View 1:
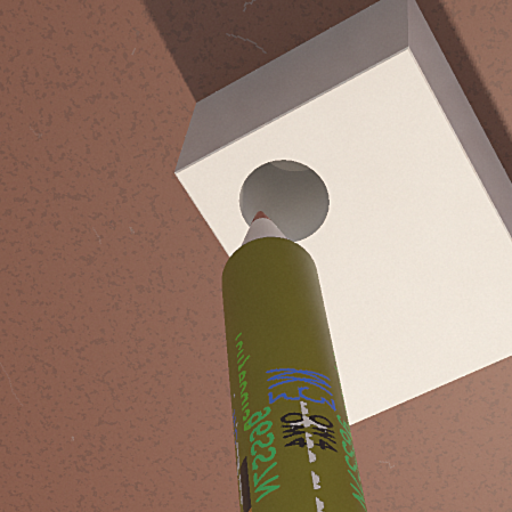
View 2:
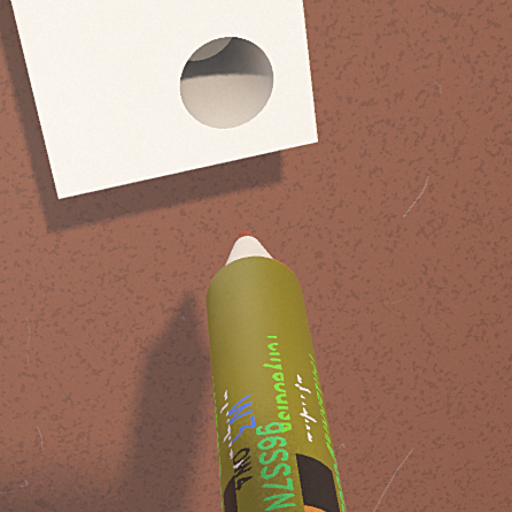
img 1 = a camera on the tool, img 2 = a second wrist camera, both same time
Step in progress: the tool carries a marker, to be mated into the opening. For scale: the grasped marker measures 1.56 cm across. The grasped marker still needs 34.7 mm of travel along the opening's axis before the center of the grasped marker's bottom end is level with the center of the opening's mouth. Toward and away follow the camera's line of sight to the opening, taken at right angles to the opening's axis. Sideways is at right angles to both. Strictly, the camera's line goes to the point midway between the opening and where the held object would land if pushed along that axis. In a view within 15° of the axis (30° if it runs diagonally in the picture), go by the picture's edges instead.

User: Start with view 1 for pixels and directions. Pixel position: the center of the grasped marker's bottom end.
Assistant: (260, 215)

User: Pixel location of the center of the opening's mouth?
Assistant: (284, 202)

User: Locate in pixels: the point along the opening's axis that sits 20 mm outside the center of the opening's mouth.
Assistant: (277, 247)

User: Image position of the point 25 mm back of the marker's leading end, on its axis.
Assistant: (269, 281)

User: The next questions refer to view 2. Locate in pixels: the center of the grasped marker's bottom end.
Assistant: (244, 232)

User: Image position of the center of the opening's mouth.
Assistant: (226, 83)

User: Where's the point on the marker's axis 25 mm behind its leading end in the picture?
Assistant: (254, 300)

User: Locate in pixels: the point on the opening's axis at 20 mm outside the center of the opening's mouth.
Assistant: (247, 126)

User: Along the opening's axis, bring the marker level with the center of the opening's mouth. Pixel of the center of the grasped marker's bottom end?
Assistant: (210, 150)

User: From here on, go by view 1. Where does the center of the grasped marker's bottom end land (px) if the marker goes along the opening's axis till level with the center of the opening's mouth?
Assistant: (274, 138)

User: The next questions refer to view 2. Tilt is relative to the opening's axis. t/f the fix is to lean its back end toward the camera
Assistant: false

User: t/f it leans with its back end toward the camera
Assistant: true

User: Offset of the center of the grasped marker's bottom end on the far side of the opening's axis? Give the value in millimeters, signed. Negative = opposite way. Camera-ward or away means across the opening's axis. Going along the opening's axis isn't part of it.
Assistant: 11.1

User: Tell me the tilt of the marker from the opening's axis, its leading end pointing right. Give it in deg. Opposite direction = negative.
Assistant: 6

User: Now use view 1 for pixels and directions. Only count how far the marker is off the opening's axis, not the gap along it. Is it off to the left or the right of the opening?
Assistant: left

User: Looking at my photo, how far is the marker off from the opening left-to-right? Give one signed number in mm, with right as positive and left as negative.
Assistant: -4.0 mm
